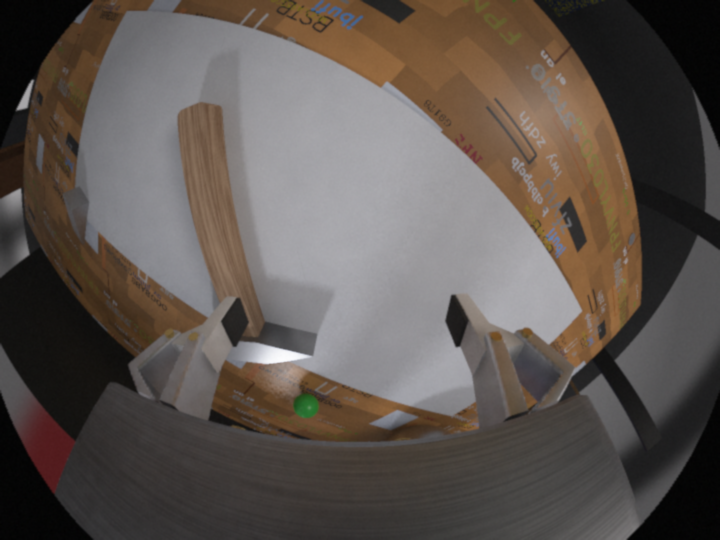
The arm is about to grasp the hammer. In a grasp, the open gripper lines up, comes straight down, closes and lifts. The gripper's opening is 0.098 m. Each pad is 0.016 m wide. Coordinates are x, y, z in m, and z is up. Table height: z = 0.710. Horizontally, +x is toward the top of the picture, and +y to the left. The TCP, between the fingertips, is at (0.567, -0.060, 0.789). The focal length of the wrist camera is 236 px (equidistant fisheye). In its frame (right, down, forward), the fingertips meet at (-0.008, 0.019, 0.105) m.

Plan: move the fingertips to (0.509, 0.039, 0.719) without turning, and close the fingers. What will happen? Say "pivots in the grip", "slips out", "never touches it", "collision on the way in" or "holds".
holds

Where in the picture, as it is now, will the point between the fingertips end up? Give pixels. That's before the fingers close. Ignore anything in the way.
(243, 309)

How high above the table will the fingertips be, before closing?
0.009 m

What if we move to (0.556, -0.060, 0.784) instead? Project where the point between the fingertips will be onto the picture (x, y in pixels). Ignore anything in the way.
(344, 322)

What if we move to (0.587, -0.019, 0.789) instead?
(249, 273)

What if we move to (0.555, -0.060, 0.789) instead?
(343, 331)

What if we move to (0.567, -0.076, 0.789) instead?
(379, 311)
